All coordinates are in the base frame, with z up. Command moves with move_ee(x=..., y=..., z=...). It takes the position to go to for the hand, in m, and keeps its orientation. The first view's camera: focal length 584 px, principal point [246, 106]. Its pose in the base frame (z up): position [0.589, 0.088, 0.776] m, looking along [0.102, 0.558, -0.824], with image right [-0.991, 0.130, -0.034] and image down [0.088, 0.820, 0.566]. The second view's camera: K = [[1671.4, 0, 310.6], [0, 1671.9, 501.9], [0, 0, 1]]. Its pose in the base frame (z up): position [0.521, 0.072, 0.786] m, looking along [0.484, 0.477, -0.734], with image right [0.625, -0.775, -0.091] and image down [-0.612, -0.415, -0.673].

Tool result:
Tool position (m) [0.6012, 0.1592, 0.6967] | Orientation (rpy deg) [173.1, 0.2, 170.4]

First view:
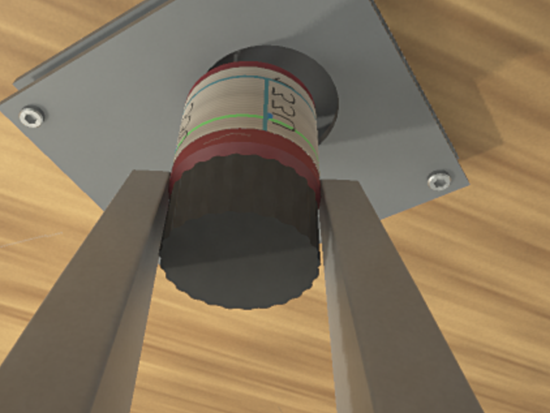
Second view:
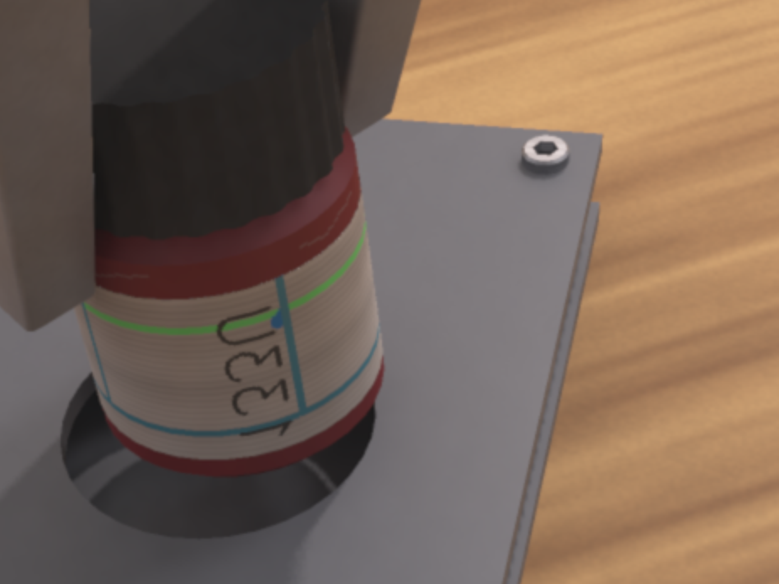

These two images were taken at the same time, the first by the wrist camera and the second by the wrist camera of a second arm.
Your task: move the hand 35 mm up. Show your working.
Now at [0.6012, 0.1592, 0.6967]
Move by [0.0000, 0.0000, 0.0350]
x: 0.6012 + 0.0000 = 0.6012
y: 0.1592 + 0.0000 = 0.1592
z: 0.6967 + 0.0350 = 0.7317
=> move_ee(x=0.6012, y=0.1592, z=0.7317)
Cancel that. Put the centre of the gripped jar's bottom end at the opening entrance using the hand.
move_ee(x=0.5979, y=0.1603, z=0.6956)
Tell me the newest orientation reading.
[173.1, 0.2, 170.4]
